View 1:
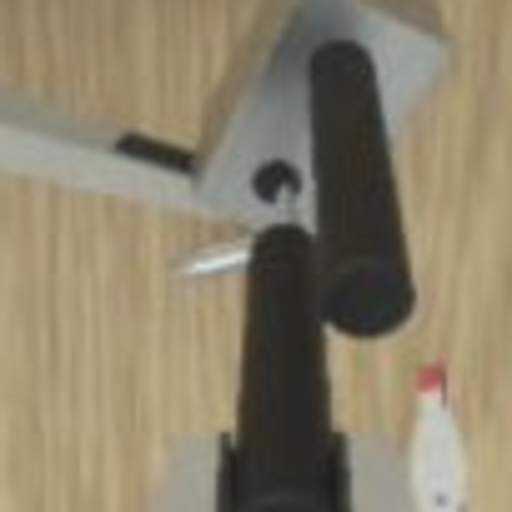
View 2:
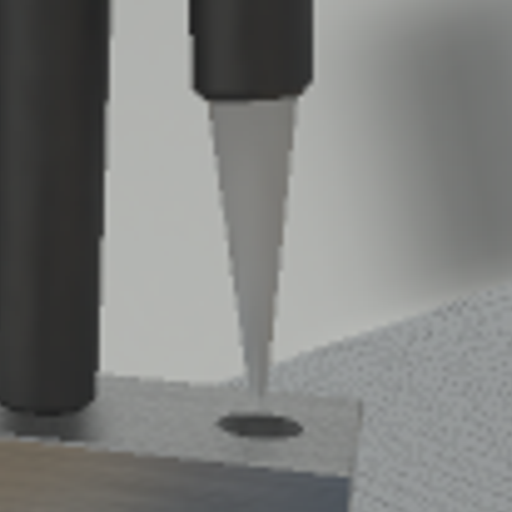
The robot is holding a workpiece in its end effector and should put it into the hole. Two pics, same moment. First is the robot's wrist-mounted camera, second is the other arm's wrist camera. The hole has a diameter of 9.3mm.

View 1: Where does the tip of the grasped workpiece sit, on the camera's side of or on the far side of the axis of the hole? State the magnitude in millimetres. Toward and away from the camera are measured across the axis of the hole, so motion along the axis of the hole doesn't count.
0.1 mm to the far side
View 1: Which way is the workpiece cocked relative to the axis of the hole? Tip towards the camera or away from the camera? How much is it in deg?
6° away
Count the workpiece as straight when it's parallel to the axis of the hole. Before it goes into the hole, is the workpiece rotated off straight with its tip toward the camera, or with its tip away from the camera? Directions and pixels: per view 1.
It's rotated with its tip away from the camera.
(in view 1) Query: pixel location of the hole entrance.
x=277, y=183
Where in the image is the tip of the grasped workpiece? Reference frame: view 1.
x=285, y=190
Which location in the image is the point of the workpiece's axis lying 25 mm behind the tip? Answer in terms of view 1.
x=284, y=242
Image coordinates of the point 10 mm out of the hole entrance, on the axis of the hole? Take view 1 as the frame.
x=277, y=208
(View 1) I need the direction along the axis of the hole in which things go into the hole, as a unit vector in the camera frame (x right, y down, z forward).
[0.00, -0.54, 0.84]
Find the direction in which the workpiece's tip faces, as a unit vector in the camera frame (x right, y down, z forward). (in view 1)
[0.01, -0.45, 0.89]
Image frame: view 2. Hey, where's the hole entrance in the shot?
x=260, y=426
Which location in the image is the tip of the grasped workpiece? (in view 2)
x=258, y=397
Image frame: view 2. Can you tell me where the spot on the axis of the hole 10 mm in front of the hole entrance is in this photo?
x=267, y=332
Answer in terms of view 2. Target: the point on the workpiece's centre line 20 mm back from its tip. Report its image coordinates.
x=254, y=204
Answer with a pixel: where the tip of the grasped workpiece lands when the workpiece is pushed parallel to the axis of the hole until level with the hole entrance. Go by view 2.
x=256, y=422
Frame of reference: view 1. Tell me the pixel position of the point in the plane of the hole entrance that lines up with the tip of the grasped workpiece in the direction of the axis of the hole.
x=285, y=183
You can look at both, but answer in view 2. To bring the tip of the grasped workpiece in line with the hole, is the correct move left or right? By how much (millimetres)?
0.5 mm right
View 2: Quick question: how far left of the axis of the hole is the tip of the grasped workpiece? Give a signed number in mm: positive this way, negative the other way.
0.5
